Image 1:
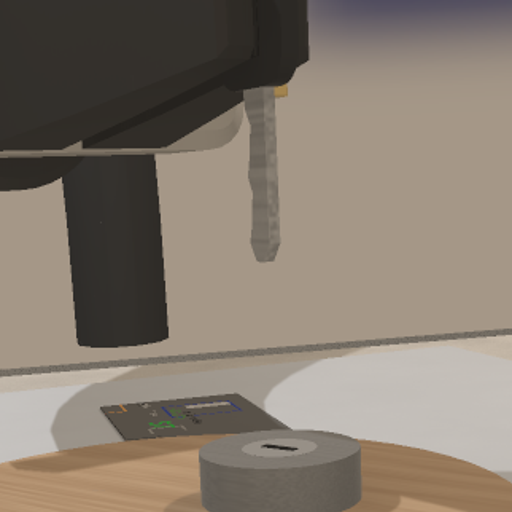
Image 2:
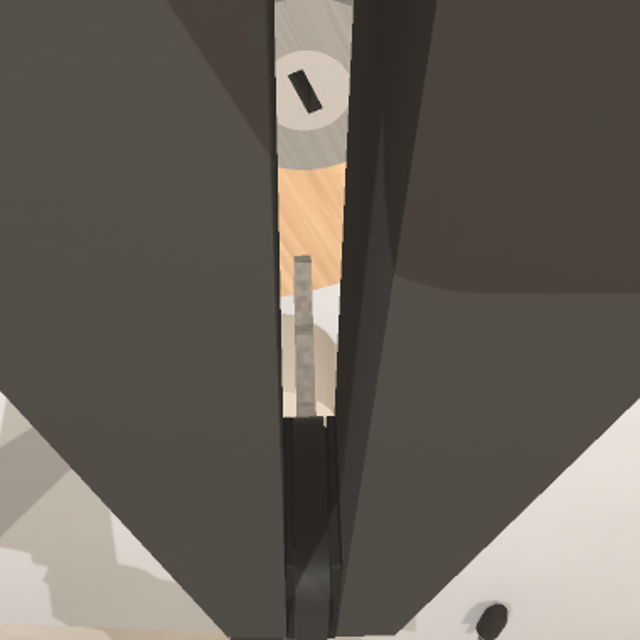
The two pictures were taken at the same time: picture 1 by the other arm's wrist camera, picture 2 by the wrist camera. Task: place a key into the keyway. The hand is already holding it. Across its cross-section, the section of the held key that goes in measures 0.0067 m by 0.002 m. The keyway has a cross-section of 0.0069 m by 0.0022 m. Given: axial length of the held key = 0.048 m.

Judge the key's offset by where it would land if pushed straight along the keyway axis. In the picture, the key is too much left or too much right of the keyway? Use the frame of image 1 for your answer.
Too much left
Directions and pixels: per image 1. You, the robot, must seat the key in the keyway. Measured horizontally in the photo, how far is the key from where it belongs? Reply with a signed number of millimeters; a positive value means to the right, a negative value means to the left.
-1.0 mm
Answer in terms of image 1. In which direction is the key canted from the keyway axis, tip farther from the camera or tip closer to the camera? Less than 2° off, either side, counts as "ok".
ok
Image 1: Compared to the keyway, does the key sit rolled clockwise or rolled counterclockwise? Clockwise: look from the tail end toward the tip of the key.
clockwise
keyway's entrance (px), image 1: (279, 447)
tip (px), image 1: (265, 261)
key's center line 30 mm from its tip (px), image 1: (257, 69)
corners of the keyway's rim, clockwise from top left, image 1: (258, 447), (266, 444), (300, 448), (292, 451)
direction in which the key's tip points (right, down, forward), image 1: [0.04, 0.98, 0.19]
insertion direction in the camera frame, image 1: [0.04, 0.98, 0.19]
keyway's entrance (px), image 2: (305, 91)
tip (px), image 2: (302, 261)
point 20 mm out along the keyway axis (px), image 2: (308, 197)
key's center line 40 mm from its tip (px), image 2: (309, 560)
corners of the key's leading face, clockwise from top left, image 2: (293, 255), (310, 255), (310, 267), (293, 267)
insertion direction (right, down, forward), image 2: [0.00, -0.88, 0.48]
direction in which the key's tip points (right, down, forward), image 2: [0.00, -0.88, 0.48]
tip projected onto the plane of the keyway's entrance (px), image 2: (298, 89)
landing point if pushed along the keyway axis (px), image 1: (273, 448)
